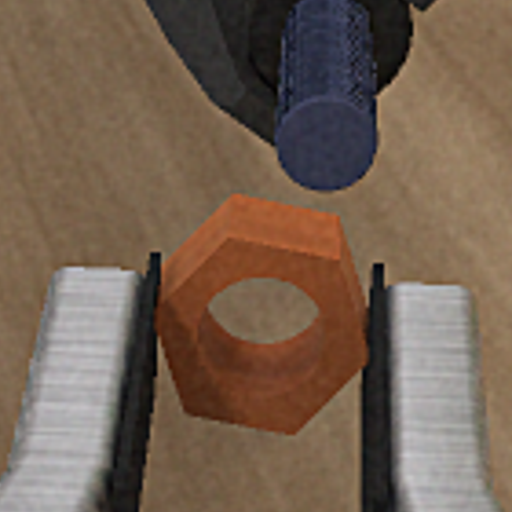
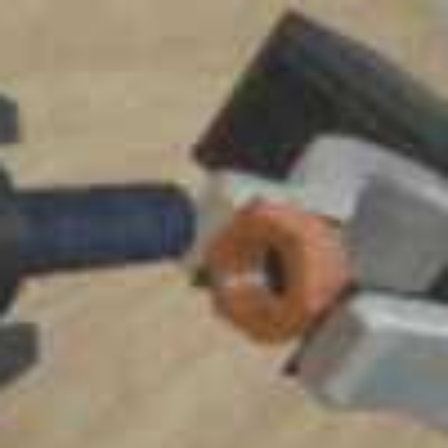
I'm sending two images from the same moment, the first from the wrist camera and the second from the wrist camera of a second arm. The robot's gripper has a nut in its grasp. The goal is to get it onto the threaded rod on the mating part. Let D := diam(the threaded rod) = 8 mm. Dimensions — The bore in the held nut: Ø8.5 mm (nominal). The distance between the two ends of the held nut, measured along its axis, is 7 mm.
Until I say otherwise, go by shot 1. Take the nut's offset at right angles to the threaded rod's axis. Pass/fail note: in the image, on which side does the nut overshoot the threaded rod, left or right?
Left
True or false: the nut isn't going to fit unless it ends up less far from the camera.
True
